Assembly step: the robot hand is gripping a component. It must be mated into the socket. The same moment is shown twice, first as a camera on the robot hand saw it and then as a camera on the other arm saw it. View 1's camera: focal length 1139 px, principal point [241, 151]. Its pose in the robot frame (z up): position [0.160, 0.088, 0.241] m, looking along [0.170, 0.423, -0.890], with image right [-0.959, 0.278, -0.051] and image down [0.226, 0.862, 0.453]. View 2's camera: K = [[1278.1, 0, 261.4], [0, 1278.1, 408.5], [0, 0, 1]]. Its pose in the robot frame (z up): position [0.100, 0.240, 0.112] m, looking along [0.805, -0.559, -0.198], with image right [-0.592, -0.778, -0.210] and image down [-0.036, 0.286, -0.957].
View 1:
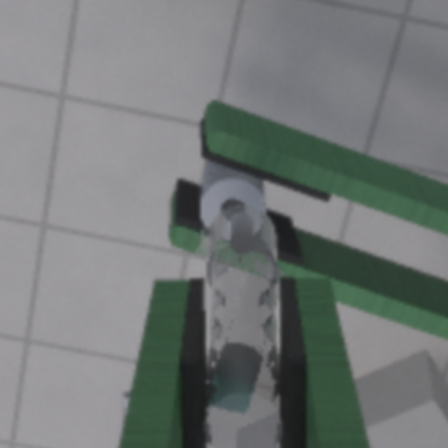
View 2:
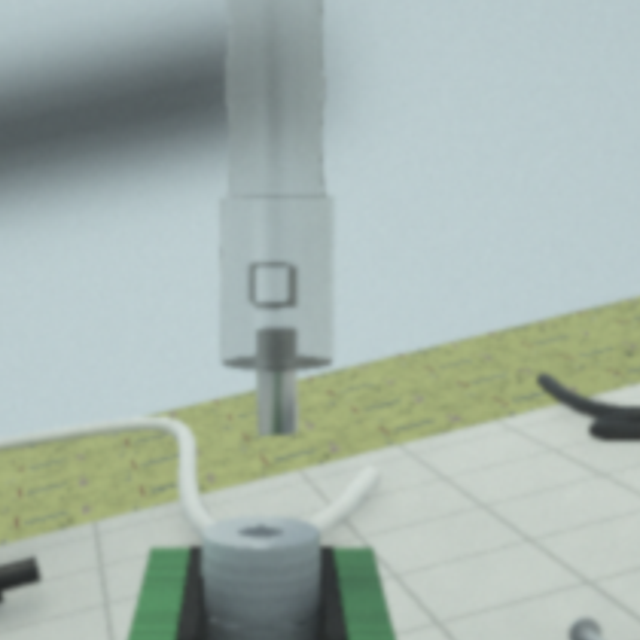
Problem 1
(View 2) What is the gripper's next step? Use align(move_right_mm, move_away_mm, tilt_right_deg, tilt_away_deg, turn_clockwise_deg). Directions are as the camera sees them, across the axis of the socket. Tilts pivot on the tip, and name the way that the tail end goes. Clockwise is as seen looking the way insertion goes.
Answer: align(-1.6, 0.9, 0, 0, 0)
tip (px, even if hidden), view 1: [241, 222]
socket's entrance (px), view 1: [233, 210]
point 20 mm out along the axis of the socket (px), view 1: [232, 252]
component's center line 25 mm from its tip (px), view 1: [242, 282]
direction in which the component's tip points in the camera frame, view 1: [0.00, -0.27, 0.96]
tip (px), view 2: [277, 431]
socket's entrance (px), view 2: [261, 531]
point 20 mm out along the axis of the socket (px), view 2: [259, 318]
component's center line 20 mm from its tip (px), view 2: [276, 210]
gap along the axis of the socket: 9.6 mm
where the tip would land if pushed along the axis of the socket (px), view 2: [277, 533]
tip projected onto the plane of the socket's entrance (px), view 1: [241, 203]
